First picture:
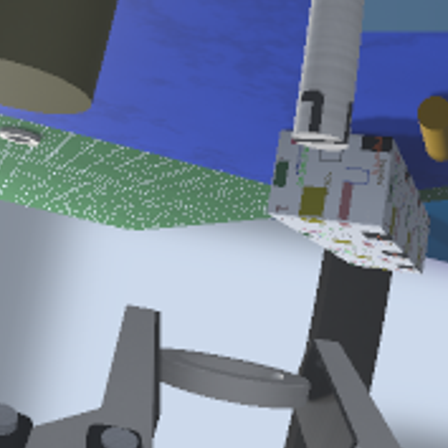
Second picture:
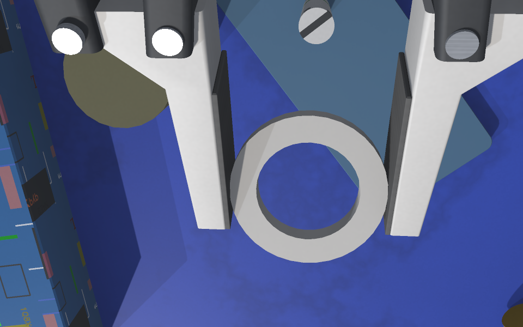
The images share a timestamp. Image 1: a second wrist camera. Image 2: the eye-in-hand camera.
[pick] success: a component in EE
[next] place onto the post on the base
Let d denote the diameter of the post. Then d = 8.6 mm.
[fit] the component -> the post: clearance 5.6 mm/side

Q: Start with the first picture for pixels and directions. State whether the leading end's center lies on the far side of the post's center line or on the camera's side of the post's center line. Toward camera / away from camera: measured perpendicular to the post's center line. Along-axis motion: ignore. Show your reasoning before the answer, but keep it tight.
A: Leading end at [232, 366], post at [320, 141]
Gap along the axis ≈ 37.7 mm
Pushed straight on, it lands at [269, 170]
Its miss has a component of 35.8 px away from the camera
Scale that way ≈ 1.39 px/mm
Offset = 35.8 / 1.39 = 25.8 mm
Answer: far side
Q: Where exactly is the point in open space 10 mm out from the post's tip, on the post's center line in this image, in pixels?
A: [310, 206]
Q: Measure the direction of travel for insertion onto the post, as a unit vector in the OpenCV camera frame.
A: [0.20, -0.97, 0.15]
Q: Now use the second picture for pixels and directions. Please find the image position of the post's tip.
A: [316, 26]
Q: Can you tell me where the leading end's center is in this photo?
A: [308, 184]
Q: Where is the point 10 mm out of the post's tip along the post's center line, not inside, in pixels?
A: [316, 30]
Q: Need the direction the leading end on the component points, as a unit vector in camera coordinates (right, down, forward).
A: [0.10, -0.32, 0.94]
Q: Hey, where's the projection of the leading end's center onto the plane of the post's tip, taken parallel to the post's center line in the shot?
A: [310, 133]
